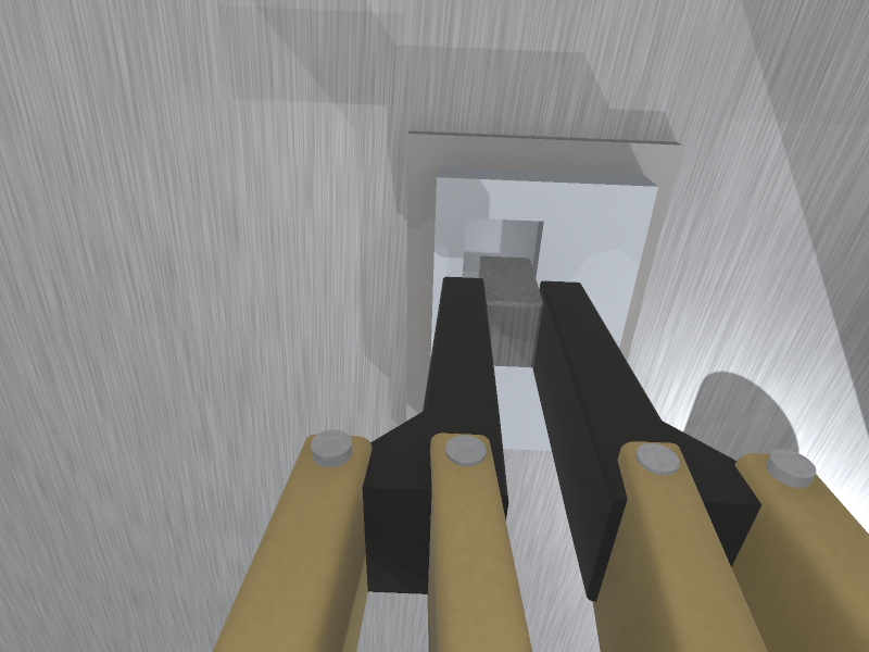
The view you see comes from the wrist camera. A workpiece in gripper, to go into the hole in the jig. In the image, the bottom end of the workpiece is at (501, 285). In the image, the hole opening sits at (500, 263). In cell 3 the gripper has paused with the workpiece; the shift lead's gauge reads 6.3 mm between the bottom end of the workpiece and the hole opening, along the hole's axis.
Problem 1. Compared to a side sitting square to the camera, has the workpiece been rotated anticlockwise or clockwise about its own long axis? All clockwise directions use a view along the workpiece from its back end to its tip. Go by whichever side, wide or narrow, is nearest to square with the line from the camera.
Clockwise
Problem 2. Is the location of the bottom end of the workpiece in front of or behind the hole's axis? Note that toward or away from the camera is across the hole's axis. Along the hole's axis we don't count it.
Behind
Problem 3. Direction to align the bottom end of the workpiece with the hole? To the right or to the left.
Right
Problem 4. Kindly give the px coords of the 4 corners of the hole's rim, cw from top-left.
(465, 218), (543, 221), (532, 305), (460, 302)
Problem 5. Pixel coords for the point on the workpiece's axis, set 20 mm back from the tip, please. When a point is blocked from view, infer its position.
(508, 327)
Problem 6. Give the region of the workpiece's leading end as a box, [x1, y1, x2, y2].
[478, 257, 525, 311]
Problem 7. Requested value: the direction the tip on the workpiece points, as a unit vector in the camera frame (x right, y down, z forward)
[0.03, -0.50, 0.86]
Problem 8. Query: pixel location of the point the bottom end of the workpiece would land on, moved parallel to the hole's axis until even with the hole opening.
(499, 274)
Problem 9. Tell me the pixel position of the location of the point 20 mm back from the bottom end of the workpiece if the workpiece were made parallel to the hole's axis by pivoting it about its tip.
(509, 326)
